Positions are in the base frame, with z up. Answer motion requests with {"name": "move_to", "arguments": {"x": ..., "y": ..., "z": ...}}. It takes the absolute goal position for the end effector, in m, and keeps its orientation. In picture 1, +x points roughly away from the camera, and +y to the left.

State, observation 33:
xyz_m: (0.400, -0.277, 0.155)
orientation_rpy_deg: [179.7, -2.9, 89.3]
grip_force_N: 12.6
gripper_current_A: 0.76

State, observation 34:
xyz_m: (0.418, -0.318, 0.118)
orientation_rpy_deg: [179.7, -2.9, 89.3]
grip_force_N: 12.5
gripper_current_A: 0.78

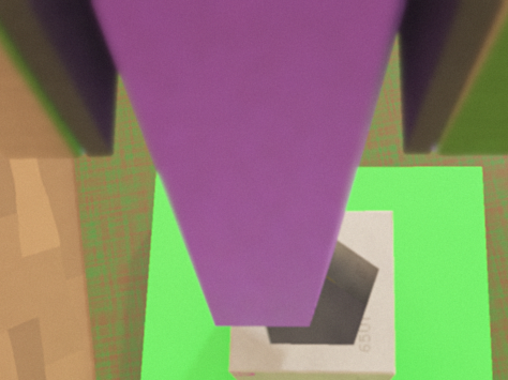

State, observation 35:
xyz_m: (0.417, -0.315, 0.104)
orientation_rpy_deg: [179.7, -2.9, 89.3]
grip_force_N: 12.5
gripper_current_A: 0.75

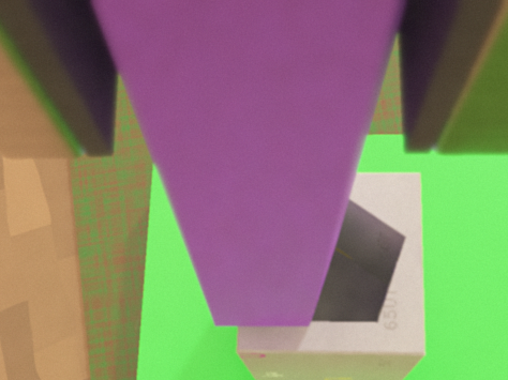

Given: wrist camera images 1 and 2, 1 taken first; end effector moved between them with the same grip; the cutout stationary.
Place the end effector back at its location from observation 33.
{"name": "move_to", "arguments": {"x": 0.400, "y": -0.277, "z": 0.155}}
